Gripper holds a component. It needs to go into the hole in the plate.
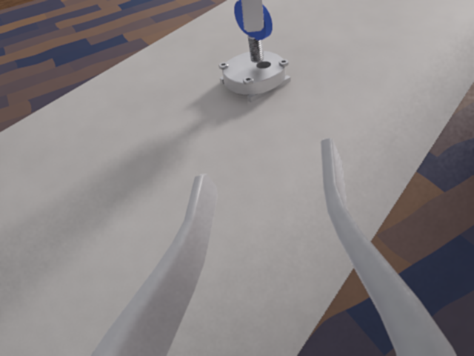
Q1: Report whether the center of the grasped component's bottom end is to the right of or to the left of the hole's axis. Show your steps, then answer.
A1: Bottom at (257, 59), hole at (263, 64)
Gap along the axis ≈ 3.6 mm
Pushed straight in, it lands at (257, 65)
Its miss has a component of 6.1 px left
Scale that way ≈ 1.71 px/mm
Offset = 6.1 / 1.71 = 3.6 mm
Answer: Left
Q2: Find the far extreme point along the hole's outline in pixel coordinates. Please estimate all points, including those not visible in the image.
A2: (263, 61)
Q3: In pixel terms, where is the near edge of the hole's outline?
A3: (263, 68)
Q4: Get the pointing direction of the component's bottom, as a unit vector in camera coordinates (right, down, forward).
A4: [0.13, 0.66, 0.74]
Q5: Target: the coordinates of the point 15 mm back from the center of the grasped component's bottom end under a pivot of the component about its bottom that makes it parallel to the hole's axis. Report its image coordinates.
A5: (255, 34)
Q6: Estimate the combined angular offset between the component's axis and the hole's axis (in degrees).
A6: 4°
